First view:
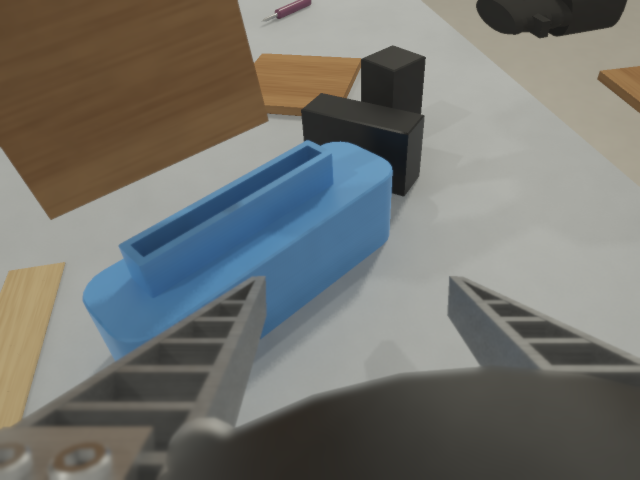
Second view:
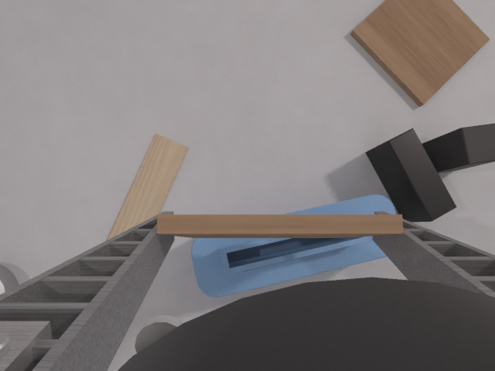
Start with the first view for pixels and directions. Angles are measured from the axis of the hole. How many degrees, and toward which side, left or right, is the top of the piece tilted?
6 degrees, left

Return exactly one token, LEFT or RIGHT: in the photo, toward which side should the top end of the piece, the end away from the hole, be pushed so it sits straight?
RIGHT

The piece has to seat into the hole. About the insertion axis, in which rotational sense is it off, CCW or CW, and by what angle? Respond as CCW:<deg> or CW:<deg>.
CW:12

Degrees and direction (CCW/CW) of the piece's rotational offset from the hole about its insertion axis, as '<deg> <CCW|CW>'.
12 CW

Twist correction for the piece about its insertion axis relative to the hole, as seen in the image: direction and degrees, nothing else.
counterclockwise 12°

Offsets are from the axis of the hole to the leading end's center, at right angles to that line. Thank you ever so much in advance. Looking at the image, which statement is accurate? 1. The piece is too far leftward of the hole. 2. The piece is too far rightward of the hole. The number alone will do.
1
